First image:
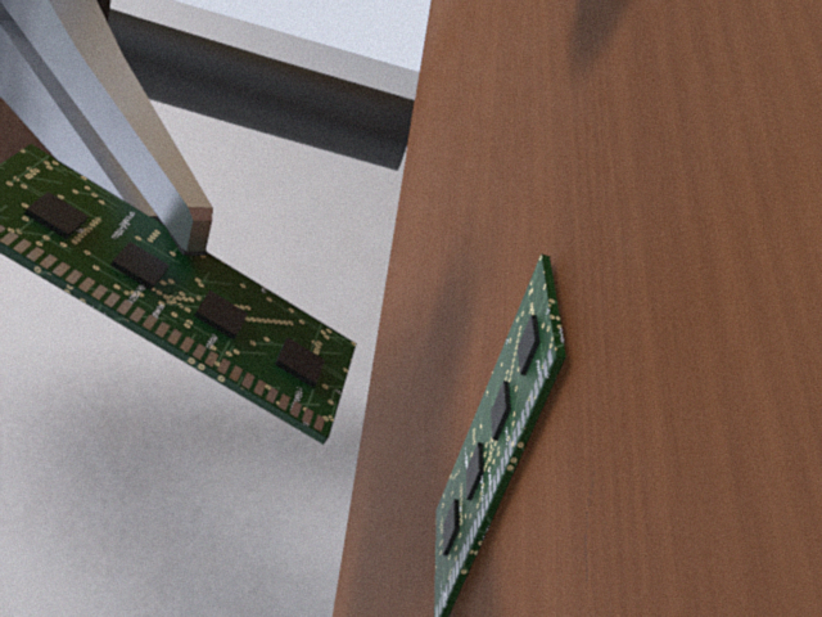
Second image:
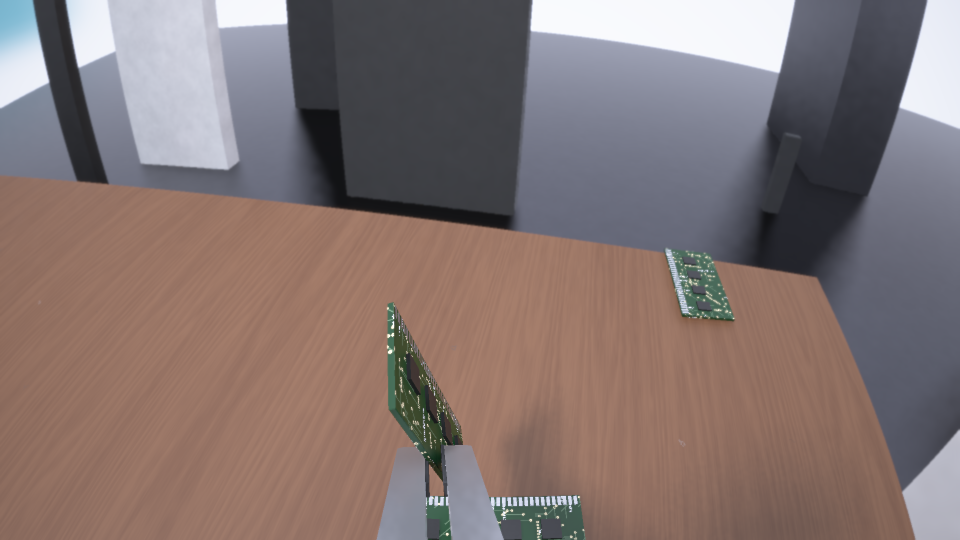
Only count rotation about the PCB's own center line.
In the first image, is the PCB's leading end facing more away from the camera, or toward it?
toward
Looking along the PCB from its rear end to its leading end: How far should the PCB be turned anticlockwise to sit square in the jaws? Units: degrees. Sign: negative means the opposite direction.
-16
